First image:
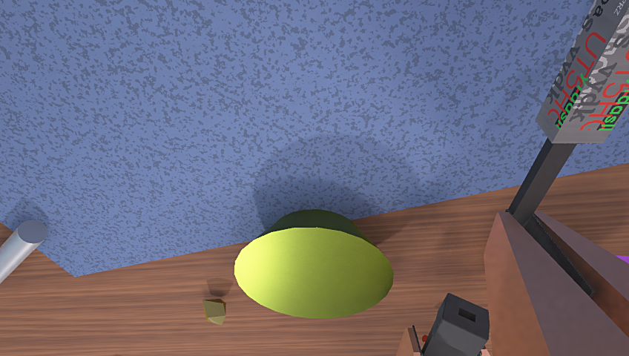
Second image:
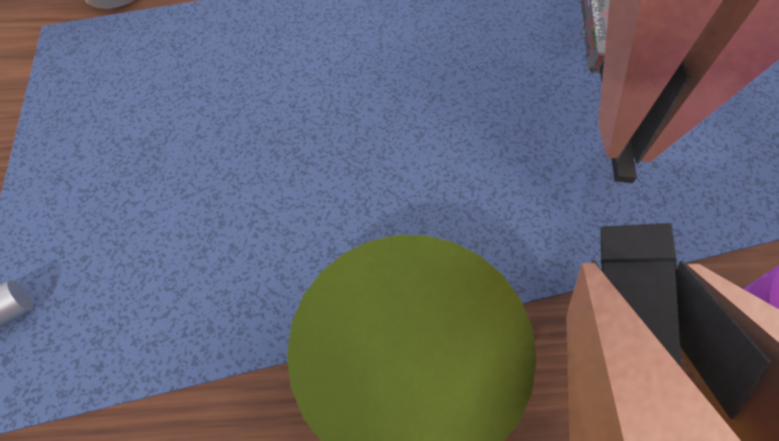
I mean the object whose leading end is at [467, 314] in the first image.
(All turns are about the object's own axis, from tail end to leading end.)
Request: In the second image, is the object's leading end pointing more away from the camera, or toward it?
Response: away
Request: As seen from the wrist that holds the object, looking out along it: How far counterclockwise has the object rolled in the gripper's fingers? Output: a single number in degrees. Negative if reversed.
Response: 24
